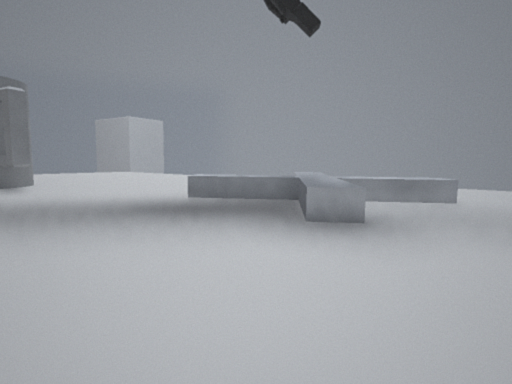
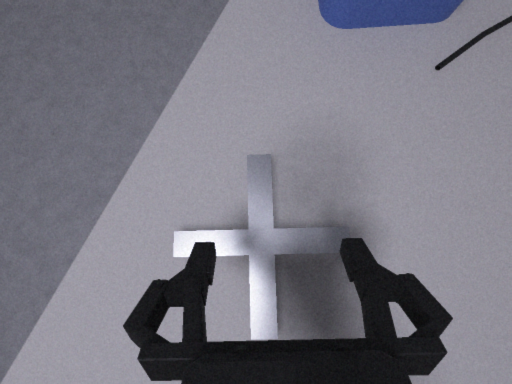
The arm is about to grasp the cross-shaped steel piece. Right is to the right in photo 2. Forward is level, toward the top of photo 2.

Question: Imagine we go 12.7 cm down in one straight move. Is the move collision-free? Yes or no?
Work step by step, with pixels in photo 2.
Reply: Path of the gripper's tip: [278, 246] to [269, 241]
Height above the table: 12.2 cm to -0.4 cm
After 10.4 cm, a finger hits the cross-shaped steel piece at [308, 245].
Answer: No
